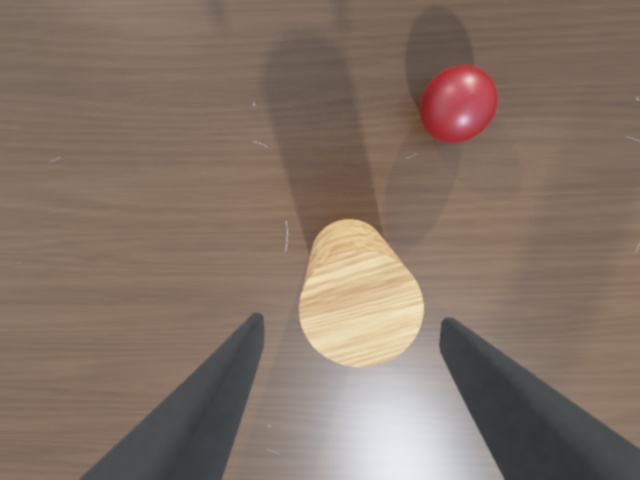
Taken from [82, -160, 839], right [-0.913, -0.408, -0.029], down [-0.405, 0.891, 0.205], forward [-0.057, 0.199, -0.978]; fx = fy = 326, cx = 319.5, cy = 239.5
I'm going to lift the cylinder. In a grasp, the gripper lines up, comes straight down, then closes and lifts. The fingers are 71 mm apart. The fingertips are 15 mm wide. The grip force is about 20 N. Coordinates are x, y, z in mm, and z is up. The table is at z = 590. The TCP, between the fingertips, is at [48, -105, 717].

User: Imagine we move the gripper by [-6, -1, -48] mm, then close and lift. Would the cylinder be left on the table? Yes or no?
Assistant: No

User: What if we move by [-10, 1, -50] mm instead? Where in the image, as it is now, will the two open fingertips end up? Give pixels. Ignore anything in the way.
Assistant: [297, 295] and [425, 298]

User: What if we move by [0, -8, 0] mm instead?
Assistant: [271, 313] and [449, 318]

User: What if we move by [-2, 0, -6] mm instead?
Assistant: [270, 324] and [438, 328]

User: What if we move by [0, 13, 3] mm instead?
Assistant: [250, 359] and [426, 364]
